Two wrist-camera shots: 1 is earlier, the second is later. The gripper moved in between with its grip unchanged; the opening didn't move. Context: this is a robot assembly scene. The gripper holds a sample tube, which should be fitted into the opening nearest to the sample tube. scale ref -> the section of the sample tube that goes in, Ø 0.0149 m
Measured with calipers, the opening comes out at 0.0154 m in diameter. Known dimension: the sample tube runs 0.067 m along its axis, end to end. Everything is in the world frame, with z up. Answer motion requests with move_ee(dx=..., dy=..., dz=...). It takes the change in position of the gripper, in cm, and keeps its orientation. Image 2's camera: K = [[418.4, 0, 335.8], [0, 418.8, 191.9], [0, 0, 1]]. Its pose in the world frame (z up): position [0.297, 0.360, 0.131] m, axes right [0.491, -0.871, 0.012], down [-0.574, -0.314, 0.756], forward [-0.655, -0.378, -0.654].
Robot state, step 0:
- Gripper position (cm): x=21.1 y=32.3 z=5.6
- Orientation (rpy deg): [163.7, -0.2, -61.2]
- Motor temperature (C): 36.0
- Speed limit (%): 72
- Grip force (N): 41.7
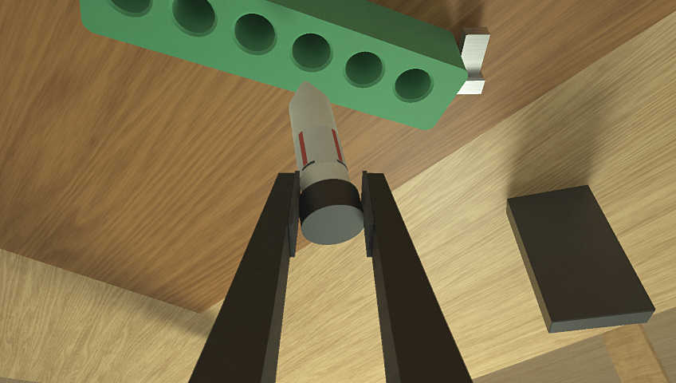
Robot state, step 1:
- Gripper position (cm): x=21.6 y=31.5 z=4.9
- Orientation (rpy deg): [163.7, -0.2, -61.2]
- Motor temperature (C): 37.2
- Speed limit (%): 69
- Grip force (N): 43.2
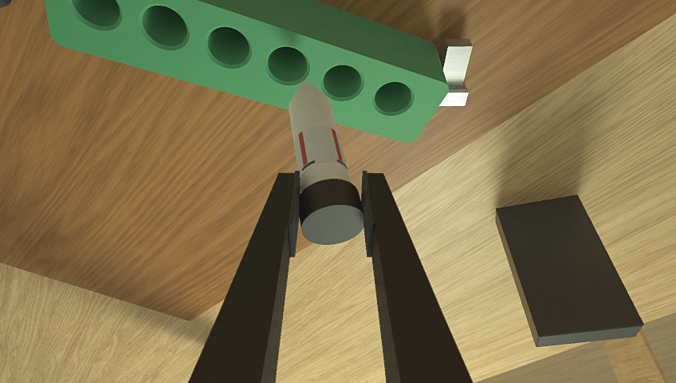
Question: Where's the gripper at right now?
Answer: x=21.6 y=31.5 z=4.9
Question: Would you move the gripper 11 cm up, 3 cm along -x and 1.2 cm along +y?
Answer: move_ee(dx=-3.0, dy=1.2, dz=11.0)
